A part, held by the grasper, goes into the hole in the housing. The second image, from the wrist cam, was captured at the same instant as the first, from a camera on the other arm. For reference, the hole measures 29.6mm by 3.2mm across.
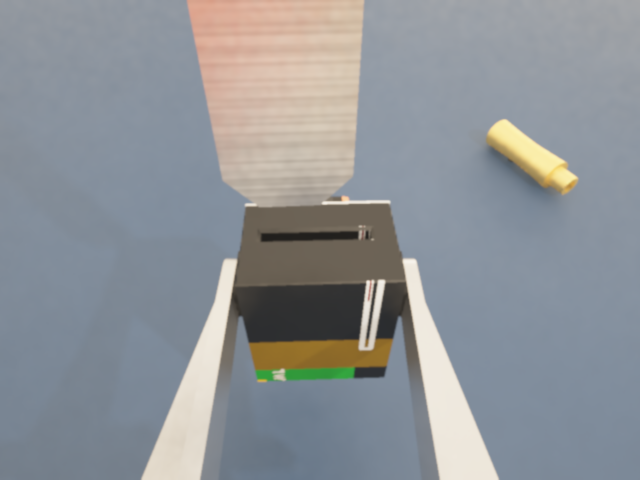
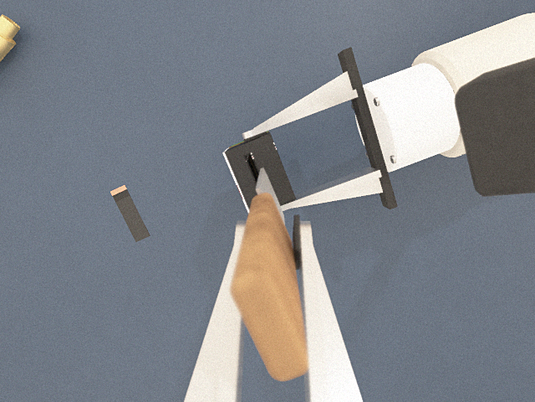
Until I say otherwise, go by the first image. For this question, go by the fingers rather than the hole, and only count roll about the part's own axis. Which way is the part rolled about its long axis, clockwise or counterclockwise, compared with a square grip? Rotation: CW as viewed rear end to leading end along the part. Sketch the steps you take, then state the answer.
Across its leading end, its midline runs from (259, 206) to (320, 203)
Square in the fingers, that would run from (262, 198) to (318, 211)
So it's rolled about 23° counterclockwise
=> Counterclockwise

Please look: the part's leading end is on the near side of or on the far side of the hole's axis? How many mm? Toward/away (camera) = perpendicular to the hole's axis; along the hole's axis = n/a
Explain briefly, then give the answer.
Leading end at (290, 204), hole at (315, 233)
Gap along the axis ≈ 16.2 mm
Pushed straight in, it lands at (293, 252)
Its miss has a component of 17.4 px to the near side
Scale that way ≈ 2.79 px/mm
Offset = 17.4 / 2.79 = 6.2 mm
=> 6.2 mm to the near side

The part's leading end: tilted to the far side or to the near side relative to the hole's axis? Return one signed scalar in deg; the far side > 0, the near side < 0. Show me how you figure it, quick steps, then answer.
If it were straight, the part would be seen about 48° from end-on
It's seen about 51° from end-on
Its rear end leans 51 - 48 = 3° to the far side, so its leading end points to the near side
=> -3
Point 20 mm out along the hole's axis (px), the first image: (315, 173)
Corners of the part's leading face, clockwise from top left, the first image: (259, 204), (320, 202), (320, 205), (259, 207)
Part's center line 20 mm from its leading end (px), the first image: (284, 126)
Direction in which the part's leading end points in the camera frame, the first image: [0.00, 0.72, 0.70]
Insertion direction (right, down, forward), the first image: [0.00, 0.69, 0.73]
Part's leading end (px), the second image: (272, 189)
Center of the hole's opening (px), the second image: (257, 178)
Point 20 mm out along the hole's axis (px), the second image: (257, 185)
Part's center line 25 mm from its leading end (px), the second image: (272, 200)
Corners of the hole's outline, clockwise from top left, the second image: (245, 156), (250, 154), (269, 200), (264, 202)
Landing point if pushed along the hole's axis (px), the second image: (271, 184)

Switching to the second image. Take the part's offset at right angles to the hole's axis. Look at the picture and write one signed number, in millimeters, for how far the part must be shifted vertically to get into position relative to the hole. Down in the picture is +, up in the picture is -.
-3.1 mm

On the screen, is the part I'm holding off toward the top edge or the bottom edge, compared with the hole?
bottom

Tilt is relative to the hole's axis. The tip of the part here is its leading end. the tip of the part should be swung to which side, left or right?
left
